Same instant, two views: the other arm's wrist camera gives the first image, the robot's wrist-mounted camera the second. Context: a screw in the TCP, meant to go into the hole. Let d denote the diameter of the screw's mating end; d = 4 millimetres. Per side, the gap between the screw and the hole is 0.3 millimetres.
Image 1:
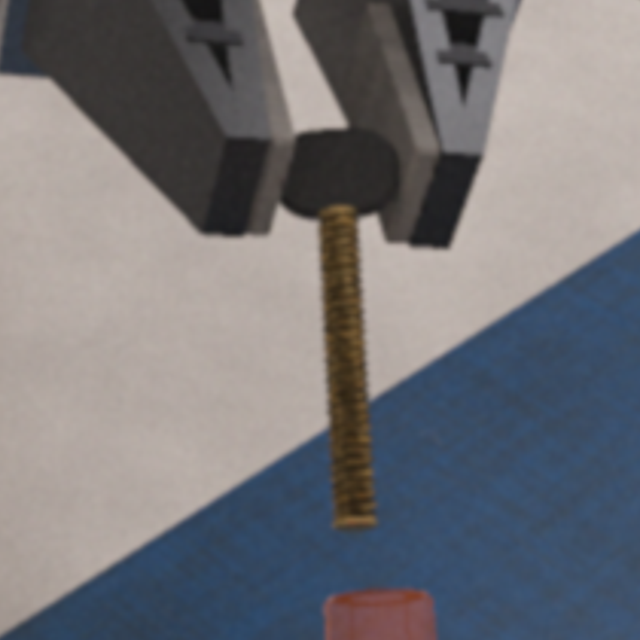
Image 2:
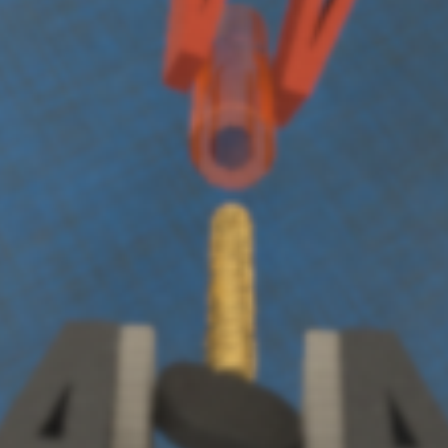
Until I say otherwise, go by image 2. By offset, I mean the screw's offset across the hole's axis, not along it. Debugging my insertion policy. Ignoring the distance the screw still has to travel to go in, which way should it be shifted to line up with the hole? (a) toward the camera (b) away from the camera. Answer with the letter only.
a

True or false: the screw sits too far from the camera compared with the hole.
True
